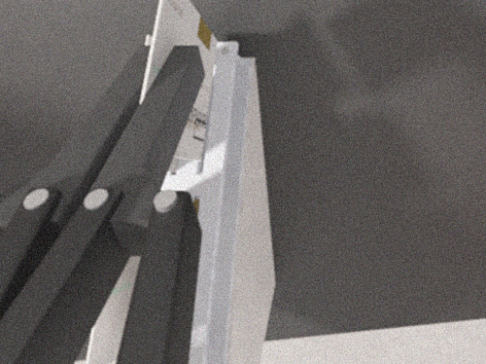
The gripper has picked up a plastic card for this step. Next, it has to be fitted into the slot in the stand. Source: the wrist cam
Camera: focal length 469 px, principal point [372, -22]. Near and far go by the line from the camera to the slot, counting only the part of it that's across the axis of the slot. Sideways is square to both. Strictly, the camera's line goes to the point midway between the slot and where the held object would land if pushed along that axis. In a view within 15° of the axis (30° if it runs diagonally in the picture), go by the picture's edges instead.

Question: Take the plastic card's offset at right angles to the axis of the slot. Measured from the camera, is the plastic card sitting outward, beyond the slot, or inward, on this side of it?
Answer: Inward

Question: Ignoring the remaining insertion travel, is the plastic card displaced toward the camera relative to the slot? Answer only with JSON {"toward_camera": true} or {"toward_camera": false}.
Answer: {"toward_camera": true}

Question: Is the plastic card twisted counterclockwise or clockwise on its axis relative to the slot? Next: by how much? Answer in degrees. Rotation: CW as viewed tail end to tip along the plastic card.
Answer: clockwise, 1°

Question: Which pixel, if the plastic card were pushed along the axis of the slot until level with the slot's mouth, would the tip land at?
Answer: [227, 110]

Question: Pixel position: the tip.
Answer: [208, 98]

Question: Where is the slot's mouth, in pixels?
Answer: [206, 115]

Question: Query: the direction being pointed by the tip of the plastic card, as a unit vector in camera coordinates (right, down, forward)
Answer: [-0.12, 0.39, 0.91]

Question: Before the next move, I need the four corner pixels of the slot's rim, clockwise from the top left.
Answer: [210, 62], [215, 62], [202, 173], [196, 173]

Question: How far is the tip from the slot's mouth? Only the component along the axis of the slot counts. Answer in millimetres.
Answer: 31 mm

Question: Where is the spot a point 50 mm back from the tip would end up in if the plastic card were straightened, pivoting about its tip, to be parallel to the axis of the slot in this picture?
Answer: [166, 72]

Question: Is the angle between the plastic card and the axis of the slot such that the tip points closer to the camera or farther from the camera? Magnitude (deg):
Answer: farther, 7°

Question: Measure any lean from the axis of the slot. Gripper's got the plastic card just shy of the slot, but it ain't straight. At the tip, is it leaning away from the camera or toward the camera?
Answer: Away

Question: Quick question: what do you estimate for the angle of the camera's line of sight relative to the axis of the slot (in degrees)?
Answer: 20°

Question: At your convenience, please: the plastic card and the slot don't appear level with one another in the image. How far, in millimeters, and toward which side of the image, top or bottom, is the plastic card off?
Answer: Toward the top, 7 mm

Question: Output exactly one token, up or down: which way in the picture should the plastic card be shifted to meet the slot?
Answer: down

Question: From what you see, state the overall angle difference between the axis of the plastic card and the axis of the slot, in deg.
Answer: 7°
